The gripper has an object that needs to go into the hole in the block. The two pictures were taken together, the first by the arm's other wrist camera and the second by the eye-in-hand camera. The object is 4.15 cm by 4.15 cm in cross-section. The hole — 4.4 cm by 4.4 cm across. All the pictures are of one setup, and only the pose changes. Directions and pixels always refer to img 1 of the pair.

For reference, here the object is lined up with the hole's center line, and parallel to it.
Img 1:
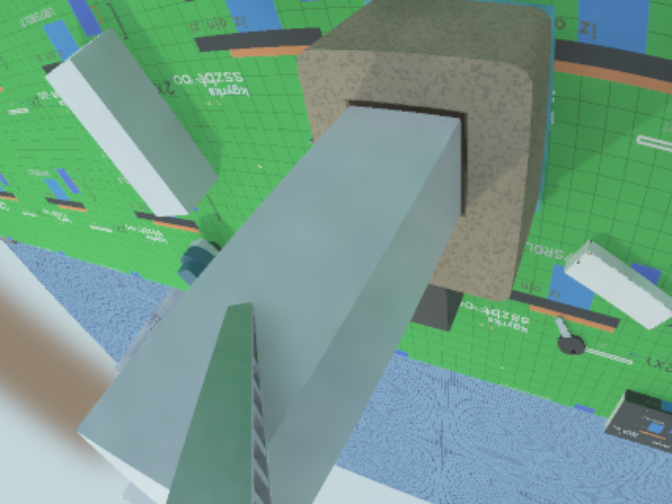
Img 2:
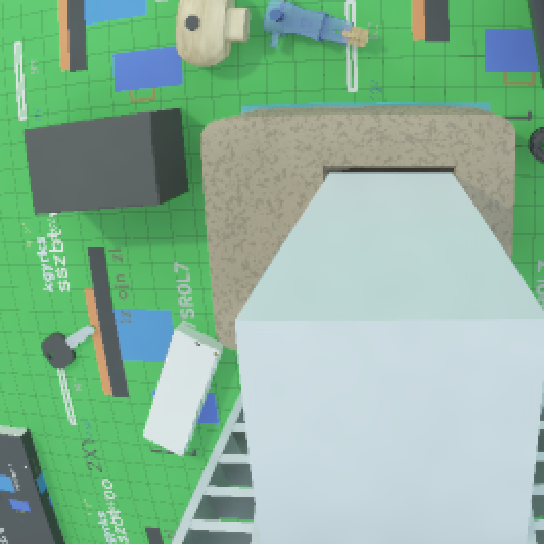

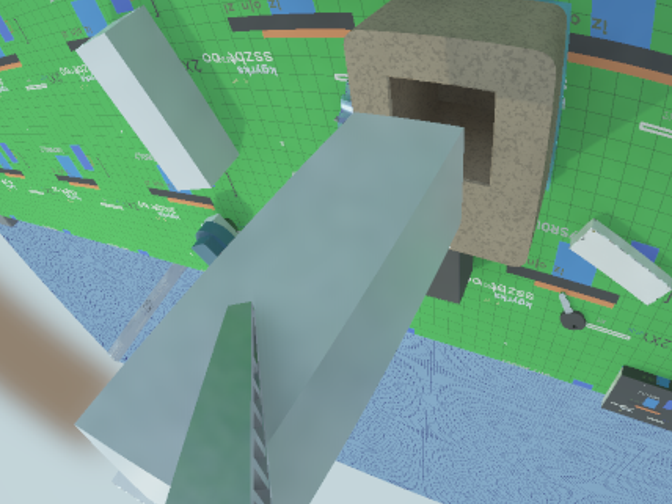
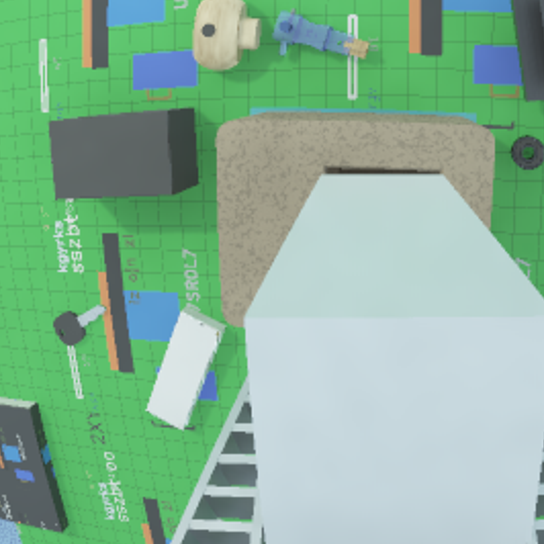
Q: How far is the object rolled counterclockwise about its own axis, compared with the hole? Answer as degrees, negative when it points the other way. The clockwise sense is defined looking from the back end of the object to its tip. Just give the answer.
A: +1.2

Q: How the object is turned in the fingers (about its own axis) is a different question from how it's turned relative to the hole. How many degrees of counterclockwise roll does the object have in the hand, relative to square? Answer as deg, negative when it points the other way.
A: -0.8

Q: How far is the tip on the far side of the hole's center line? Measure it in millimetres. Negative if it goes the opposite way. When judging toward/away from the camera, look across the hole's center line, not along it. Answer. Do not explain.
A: +1.3

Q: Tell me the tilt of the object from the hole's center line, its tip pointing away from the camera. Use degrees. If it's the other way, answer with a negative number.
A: +1.3

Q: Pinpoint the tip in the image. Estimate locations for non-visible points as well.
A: [409, 167]

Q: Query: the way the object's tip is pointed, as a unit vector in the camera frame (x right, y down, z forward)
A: [0.52, -0.70, 0.48]

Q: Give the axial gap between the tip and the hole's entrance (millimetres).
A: 30.7

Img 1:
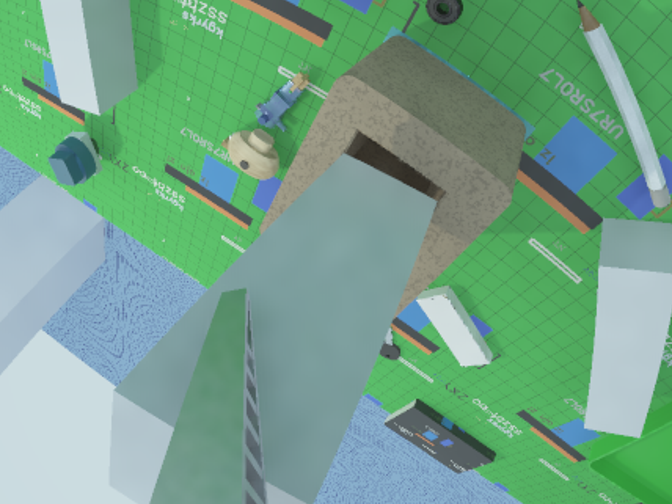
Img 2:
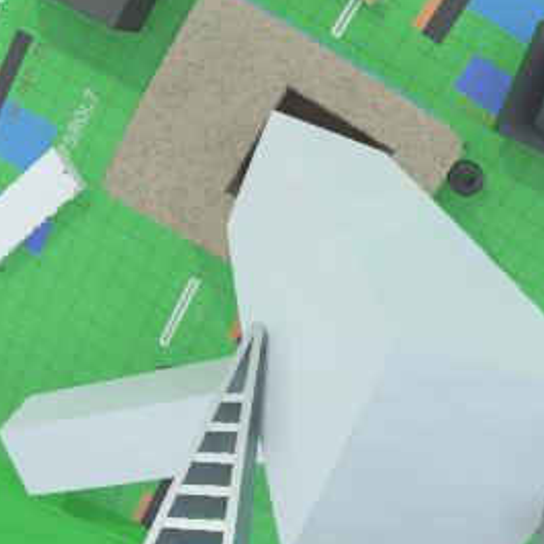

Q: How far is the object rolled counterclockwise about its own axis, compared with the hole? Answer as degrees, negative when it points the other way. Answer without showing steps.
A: +9.0

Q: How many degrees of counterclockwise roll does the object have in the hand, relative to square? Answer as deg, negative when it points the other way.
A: -25.6

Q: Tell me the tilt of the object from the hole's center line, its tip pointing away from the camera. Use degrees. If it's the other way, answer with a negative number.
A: +11.1

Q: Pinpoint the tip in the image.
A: [370, 217]

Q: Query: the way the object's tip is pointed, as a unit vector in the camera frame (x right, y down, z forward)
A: [0.40, -0.56, 0.72]

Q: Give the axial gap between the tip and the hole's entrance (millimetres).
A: 15.8

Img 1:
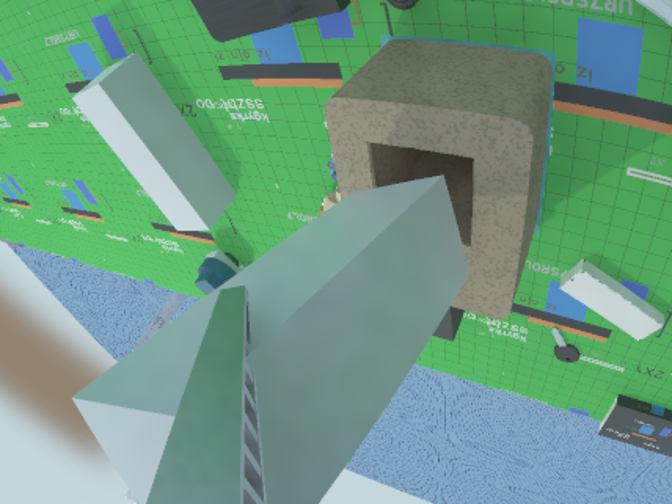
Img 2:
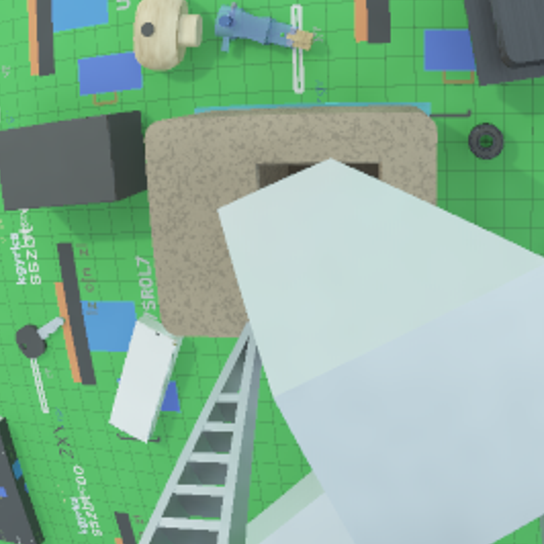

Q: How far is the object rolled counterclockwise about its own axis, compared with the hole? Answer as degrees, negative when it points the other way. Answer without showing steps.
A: +20.6

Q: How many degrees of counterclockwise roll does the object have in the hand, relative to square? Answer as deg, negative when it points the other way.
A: +20.7

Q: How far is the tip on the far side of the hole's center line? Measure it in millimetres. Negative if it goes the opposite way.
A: +4.8

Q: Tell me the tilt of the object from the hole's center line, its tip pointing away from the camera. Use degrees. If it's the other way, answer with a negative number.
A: +15.6

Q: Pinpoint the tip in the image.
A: [410, 232]

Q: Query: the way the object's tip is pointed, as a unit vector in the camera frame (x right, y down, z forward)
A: [0.56, -0.50, 0.66]

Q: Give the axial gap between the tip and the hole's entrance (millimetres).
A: 18.5

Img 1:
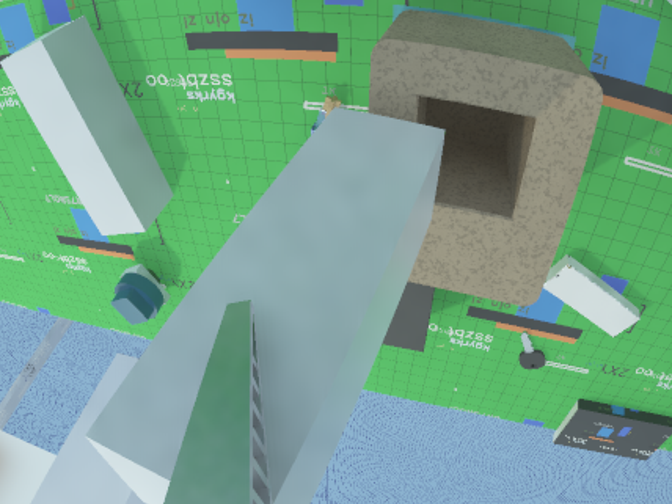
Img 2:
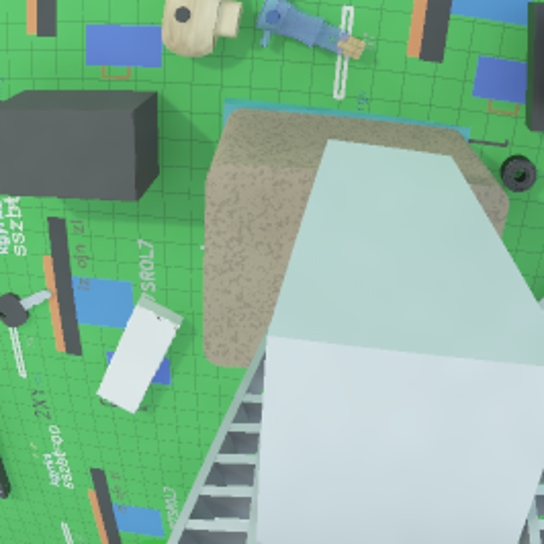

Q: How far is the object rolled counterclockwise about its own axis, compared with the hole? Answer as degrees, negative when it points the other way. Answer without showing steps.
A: -0.5

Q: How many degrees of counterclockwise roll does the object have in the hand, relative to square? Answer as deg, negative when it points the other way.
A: -8.7

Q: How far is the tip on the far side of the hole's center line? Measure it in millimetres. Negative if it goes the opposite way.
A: +7.0

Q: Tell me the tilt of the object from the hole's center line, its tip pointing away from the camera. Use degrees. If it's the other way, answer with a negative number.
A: -6.9

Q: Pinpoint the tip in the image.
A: [385, 164]

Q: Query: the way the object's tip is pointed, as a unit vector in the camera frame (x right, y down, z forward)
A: [0.44, -0.73, 0.53]

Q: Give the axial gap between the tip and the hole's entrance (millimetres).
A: 6.3

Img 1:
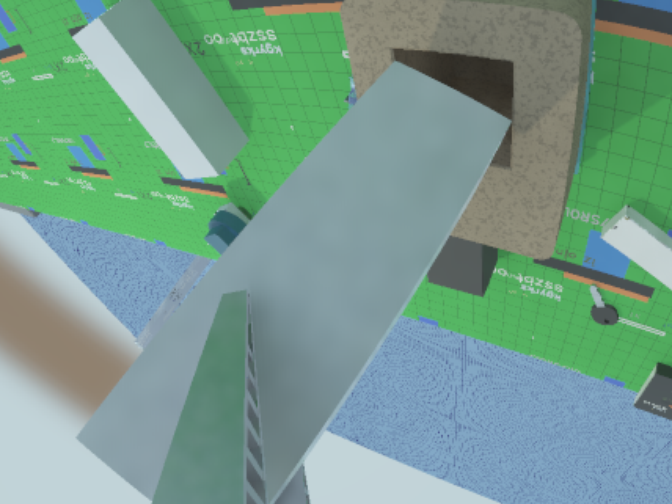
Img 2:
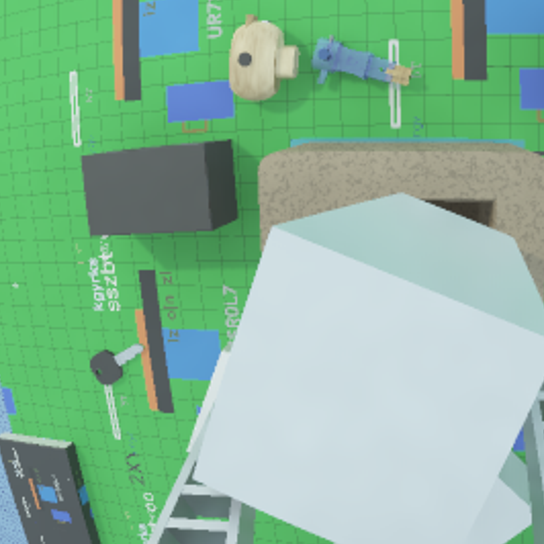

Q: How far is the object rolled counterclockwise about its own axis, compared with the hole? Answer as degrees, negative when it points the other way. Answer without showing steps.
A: -20.9

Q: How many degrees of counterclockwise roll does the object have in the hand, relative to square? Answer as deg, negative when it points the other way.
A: -21.4

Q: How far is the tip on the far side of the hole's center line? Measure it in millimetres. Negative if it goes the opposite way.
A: +0.2

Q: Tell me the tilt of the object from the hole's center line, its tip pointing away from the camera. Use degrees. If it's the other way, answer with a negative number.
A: -7.4

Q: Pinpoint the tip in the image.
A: [437, 132]

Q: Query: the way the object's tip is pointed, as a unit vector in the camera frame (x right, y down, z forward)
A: [0.57, -0.76, 0.29]

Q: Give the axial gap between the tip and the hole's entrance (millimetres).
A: 18.0
